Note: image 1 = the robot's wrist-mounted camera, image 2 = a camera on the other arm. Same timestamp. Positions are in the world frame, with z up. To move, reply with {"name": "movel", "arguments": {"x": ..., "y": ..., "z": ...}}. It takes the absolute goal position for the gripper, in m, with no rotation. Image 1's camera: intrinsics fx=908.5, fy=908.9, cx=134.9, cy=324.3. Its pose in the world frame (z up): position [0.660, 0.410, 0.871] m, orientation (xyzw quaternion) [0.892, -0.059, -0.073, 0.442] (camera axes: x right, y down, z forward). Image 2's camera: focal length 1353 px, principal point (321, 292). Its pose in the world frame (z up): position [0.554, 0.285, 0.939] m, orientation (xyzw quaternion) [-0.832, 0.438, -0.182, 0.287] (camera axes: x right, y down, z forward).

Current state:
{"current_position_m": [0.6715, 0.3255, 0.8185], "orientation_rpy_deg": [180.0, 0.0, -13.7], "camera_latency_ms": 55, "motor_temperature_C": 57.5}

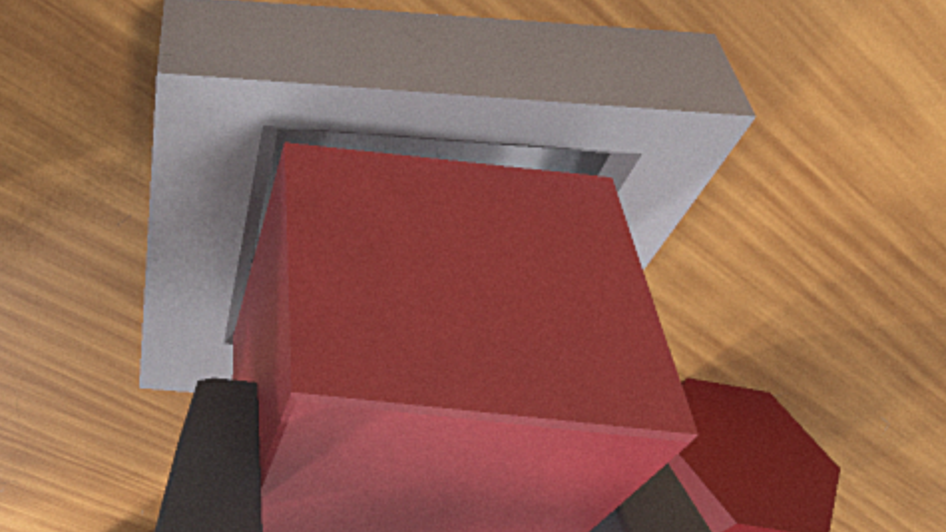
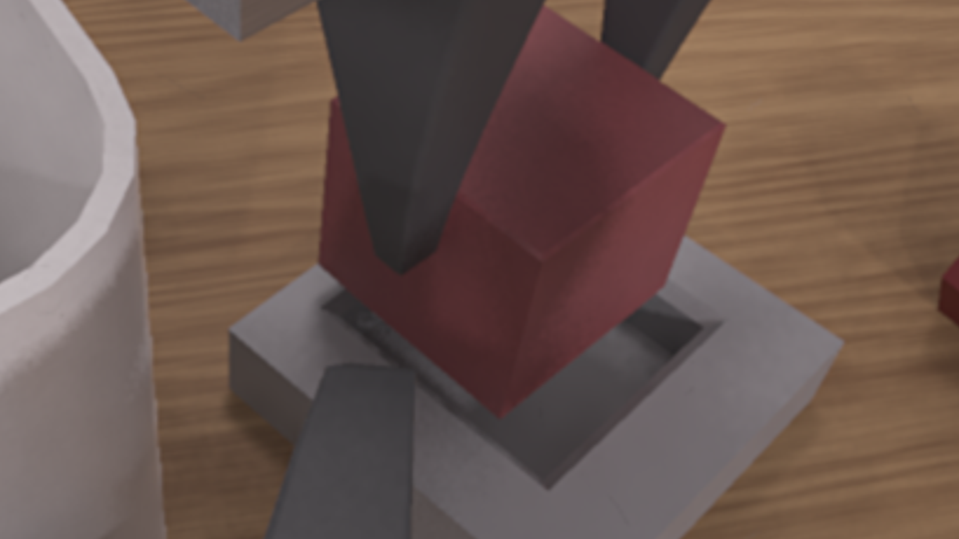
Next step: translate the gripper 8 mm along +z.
{"name": "movel", "arguments": {"x": 0.6715, "y": 0.3255, "z": 0.8265}}
